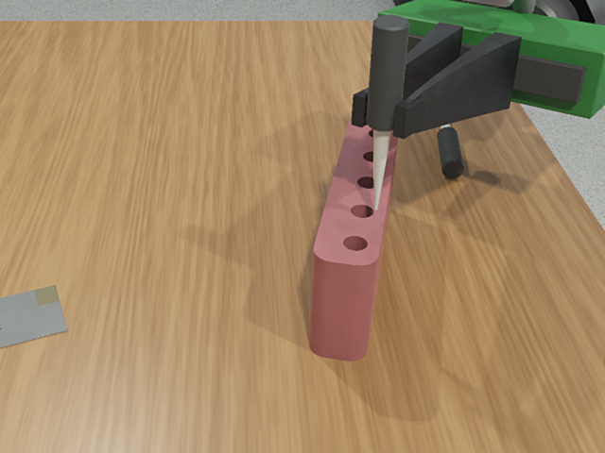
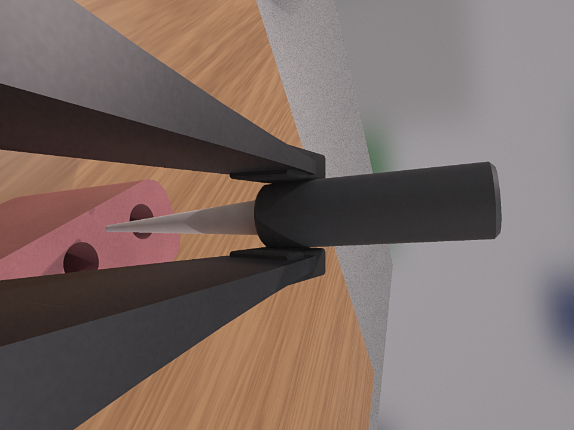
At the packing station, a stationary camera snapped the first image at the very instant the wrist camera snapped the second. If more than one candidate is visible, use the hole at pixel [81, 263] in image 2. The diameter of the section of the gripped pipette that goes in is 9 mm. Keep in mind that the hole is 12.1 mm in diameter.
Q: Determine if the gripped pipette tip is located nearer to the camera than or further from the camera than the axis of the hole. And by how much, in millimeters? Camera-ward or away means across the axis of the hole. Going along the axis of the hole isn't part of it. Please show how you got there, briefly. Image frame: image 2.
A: Image 2: tip at (107, 228), hole at (81, 263)
Image 1: tip at (375, 209), hole at (362, 211)
Let g be the gap along the axis, d the offset away from image 2's camera, and s the offset downward in image 2
s ≈ -9.4 mm
In image 2 it looks 6.5 mm out along the axis: 0.66 g + 0.75 d + 0.04 s = 6.5
In image 1 it looks 1.7 mm out along the axis: 0.82 g - 0.5 d + 0.28 s = 1.7
Solving: g = 7.1 mm, d = 2.9 mm
=> further, 2.9 mm
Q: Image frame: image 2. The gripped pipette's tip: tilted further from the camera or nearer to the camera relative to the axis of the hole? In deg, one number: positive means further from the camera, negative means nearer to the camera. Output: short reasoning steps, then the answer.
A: If it were straight, the gripped pipette would be seen about 45° from end-on
It's seen about 46° from end-on
Its tail end leans 46 - 45 = 1° further from the camera, so its tip points nearer to the camera
=> -1
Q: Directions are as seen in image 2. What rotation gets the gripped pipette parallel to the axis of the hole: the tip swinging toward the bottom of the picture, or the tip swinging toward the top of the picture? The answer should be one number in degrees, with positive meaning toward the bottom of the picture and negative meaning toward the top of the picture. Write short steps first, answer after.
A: Tip at (107, 228)
50 mm back along its center line: (268, 216)
If it were straight, that would be at (266, 215)
The difference has a component of 1.2 px toward the bottom of the picture
At about 4.14 px/mm, that's 1.2 / 4.14 = 0.3 mm
Its tail end leans asin(0.3 / 50) = 0° that way
=> 0
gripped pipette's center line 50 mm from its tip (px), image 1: (382, 122)
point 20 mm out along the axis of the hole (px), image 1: (365, 179)
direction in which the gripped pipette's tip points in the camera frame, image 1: [-0.01, 0.79, 0.61]
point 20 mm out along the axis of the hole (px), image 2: (137, 260)
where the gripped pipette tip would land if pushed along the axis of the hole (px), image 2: (89, 230)
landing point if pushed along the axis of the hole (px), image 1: (374, 220)
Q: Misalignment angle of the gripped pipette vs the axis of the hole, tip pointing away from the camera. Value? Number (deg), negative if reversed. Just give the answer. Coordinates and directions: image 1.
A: 1
